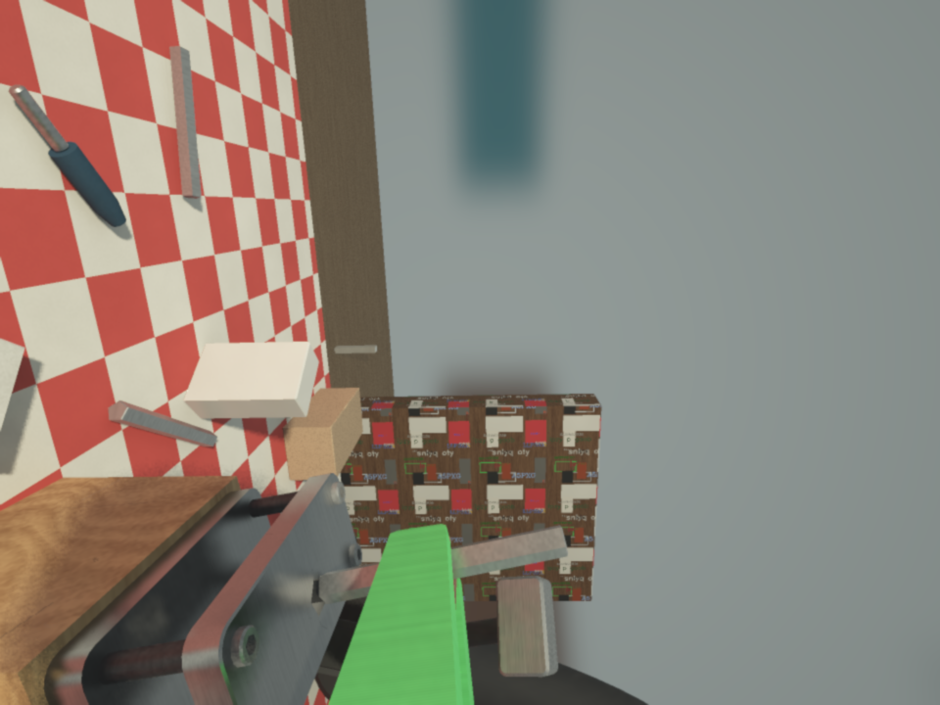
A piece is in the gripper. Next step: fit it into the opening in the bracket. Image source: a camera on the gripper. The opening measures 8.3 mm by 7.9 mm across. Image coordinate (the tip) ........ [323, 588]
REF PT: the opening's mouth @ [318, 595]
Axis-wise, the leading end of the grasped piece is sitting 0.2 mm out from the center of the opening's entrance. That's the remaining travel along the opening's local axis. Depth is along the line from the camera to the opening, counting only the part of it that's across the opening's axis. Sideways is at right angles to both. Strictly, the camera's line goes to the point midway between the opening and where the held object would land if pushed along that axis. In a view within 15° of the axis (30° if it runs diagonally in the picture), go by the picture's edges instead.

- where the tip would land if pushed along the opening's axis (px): [322, 588]
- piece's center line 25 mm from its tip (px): [424, 567]
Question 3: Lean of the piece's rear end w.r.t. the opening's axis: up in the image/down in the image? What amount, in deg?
1 degree up
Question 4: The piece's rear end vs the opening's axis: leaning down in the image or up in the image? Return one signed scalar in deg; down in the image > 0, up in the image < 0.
-1
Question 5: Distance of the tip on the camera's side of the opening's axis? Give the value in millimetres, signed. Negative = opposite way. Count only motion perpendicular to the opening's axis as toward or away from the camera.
-2.4
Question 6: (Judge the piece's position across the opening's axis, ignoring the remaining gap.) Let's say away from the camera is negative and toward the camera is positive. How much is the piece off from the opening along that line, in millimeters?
-2.4 mm
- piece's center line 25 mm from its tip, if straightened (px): [424, 570]
